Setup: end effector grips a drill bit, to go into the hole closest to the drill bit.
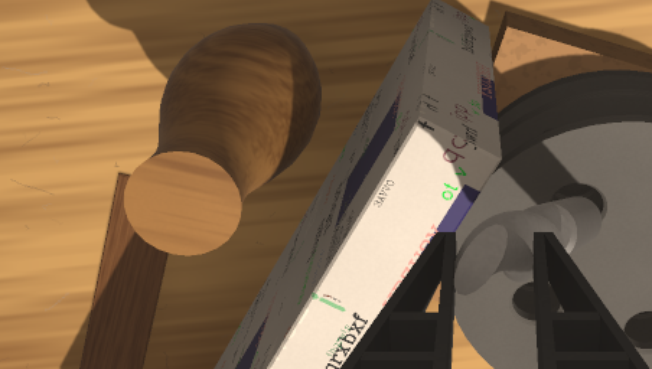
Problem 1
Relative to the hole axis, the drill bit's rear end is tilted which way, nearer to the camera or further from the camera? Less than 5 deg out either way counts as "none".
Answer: Nearer

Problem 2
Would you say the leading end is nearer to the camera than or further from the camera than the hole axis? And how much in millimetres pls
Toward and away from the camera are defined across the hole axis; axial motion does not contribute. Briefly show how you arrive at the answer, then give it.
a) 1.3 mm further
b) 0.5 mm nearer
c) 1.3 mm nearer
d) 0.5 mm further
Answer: Leading end at (578, 220), hole at (578, 207)
Gap along the axis ≈ 3.8 mm
Pushed straight in, it lands at (577, 211)
Its miss has a component of 4.1 px further from the camera
Scale that way ≈ 3.15 px/mm
Offset = 4.1 / 3.15 = 1.3 mm
=> a
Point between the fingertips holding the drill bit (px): (494, 250)
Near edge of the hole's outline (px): (574, 185)
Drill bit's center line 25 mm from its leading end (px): (564, 226)
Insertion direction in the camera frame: [0.00, -0.39, 0.92]
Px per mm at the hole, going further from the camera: 3.2
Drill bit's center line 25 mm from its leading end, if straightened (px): (587, 282)
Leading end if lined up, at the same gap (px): (579, 216)
